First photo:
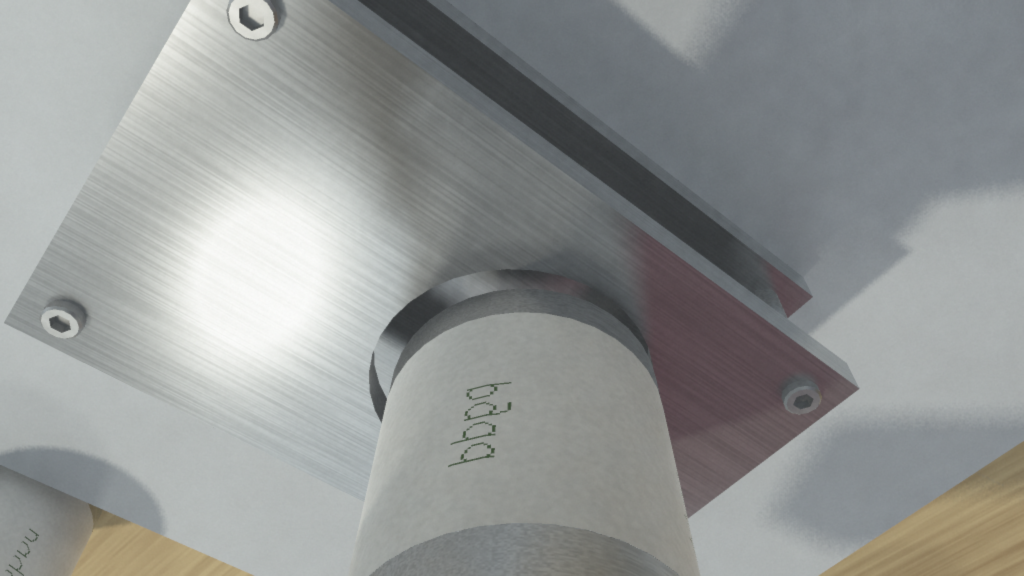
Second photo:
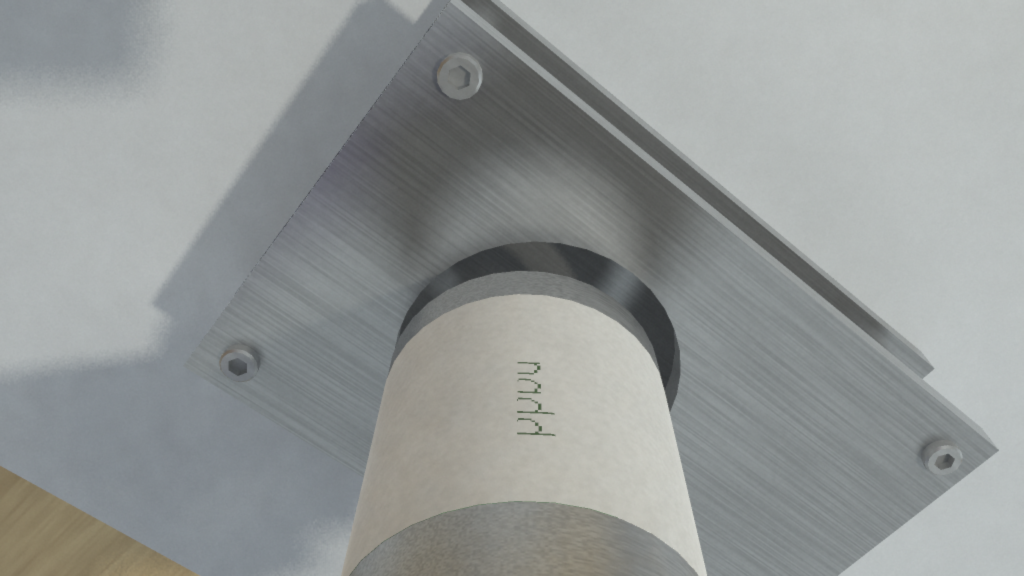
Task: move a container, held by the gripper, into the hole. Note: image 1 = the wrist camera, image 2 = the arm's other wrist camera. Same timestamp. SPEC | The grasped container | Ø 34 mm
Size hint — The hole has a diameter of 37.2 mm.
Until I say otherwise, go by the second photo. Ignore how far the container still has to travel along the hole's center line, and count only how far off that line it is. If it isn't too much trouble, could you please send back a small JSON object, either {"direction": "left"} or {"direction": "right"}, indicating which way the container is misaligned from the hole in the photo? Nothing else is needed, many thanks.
{"direction": "left"}
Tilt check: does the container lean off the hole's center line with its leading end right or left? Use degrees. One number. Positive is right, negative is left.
-1
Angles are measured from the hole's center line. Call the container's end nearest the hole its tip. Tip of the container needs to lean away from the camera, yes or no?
Yes
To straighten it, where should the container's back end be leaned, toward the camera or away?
It should be leaned toward the camera.
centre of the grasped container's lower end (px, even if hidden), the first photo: (524, 394)
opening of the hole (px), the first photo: (511, 388)
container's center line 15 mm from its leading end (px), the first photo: (524, 473)
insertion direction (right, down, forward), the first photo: [-0.02, -0.57, 0.82]
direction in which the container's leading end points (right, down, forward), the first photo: [0.00, -0.50, 0.86]
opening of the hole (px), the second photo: (536, 374)
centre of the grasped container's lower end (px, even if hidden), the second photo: (524, 379)
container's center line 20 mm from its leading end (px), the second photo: (524, 488)
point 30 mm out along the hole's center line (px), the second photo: (535, 533)
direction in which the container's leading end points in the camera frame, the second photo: [0.00, -0.50, 0.86]
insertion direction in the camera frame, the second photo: [0.02, -0.44, 0.90]
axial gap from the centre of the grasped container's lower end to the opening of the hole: 1.3 mm
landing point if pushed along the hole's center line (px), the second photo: (524, 374)
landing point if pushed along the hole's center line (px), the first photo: (523, 387)
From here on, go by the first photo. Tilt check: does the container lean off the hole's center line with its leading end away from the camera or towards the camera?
away
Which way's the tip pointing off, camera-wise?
Away from the camera.
